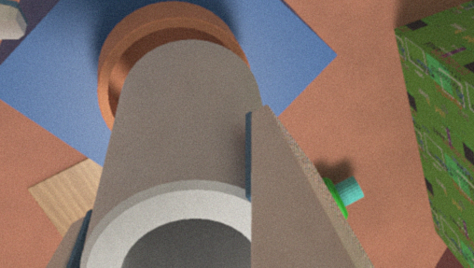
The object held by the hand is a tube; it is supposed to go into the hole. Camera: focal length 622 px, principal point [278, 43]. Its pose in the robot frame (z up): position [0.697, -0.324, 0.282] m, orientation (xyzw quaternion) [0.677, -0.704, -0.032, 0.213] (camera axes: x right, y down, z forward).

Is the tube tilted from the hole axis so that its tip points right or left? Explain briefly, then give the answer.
Tip at [191, 104]
50 mm back along its center line: [191, 217]
If it were straight, that would be at [223, 210]
The difference has a component of 32.5 px left
At about 5.1 px/mm, that's 32.5 / 5.1 = 6.4 mm
Its tail end leans asin(6.4 / 50) = 7° that way, so its tip points right
=> Right
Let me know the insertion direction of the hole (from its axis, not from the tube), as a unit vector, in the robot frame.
[0.00, 0.00, -1.00]
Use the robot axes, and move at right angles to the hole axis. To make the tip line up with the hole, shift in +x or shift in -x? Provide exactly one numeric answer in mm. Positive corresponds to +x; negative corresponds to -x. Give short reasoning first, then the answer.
Move right ≈ -2.6 mm, along [0.20, -0.98, 0.00]
Move away from the camera ≈ -0.4 mm, along [-0.98, -0.20, 0.00]
x: -2.6 × 0.2 + -0.4 × -0.98 = -0.1 mm
=> -0.1
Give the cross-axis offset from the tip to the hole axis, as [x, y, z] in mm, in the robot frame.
[-0.1, 2.6, 0.0]
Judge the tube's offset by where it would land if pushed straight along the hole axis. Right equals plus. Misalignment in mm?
2.6 mm
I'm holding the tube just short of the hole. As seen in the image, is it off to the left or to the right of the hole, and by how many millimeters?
To the right, 2.6 mm
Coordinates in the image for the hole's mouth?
[177, 91]
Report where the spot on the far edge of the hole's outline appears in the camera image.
[193, 147]
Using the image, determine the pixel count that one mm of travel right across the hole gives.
3.5
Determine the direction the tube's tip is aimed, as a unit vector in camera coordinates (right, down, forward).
[-0.13, -0.36, 0.92]
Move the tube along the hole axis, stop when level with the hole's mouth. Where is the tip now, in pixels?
[186, 89]
